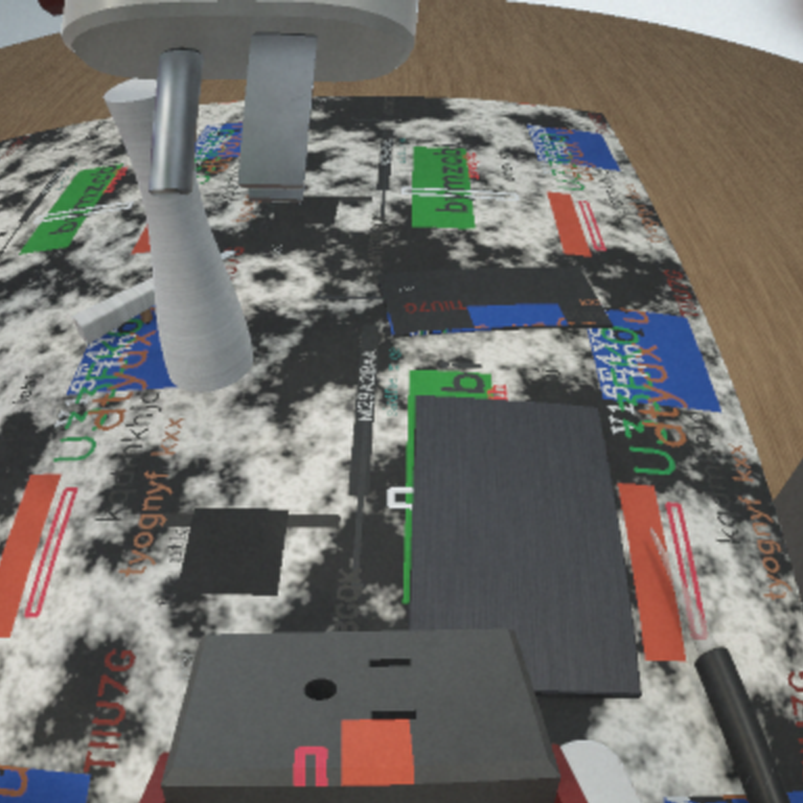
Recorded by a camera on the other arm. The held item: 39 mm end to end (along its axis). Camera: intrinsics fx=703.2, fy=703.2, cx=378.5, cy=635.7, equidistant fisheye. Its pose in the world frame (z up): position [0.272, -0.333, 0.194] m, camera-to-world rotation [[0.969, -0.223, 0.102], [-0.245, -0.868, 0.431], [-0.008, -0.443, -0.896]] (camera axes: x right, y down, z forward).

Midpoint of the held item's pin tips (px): [224, 195]
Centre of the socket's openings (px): [358, 688]
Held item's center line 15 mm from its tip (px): [235, 66]
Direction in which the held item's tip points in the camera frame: [-0.08, 0.87, 0.48]
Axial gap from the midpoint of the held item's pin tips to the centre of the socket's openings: 7.06 cm
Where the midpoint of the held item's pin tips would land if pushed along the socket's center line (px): [269, 711]
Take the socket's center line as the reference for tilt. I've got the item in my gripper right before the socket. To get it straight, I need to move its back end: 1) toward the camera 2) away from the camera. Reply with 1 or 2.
1
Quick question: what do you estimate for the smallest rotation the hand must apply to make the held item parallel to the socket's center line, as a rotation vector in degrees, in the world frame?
[6, -6, 2]
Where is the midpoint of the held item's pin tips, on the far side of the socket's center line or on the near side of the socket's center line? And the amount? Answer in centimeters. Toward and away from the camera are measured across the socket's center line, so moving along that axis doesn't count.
Near side, 0.39 cm
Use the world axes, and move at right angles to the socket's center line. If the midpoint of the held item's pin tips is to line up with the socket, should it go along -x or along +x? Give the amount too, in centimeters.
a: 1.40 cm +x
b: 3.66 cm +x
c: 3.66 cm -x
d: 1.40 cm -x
a
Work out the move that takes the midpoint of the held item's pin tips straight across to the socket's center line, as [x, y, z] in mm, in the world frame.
[14.0, 1.5, -2.7]
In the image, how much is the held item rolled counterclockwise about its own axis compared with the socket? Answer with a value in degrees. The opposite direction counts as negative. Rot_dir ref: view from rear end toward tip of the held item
4
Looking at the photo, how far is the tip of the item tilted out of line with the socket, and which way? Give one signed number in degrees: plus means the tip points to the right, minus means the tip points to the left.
-5°
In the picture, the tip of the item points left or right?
left
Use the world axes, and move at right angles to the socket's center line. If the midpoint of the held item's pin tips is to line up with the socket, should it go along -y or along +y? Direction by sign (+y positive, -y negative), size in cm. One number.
0.15
